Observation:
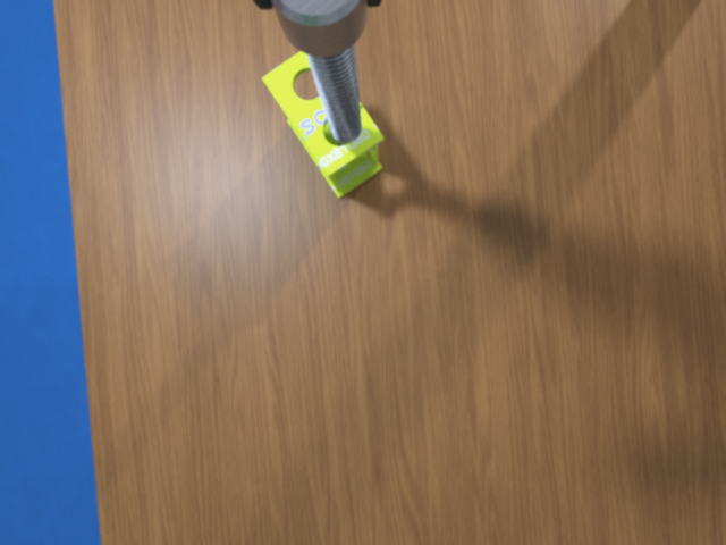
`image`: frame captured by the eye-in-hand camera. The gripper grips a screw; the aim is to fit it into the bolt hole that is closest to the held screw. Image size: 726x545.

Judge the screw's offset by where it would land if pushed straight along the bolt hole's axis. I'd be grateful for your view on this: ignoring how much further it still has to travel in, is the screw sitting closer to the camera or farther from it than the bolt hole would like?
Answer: closer
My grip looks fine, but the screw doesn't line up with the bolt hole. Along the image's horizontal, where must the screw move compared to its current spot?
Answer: To the left of it.
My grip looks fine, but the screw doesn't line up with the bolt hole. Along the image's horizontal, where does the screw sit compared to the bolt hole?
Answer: To the right of it.
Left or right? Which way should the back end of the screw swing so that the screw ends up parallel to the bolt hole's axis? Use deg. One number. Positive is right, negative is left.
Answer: 0
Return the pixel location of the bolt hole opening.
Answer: x=339, y=129
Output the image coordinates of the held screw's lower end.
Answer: x=346, y=127
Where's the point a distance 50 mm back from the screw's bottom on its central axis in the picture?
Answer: x=338, y=90
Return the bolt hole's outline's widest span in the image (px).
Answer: 33 px
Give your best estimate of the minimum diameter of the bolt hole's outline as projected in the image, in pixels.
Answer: 33 px
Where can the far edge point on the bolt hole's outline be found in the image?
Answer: x=335, y=113
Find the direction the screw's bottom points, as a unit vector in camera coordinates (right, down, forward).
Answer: [0.03, 0.02, 1.00]
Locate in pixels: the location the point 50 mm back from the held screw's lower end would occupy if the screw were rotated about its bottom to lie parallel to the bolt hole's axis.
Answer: x=338, y=92
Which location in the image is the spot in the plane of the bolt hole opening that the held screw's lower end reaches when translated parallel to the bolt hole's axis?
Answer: x=347, y=136
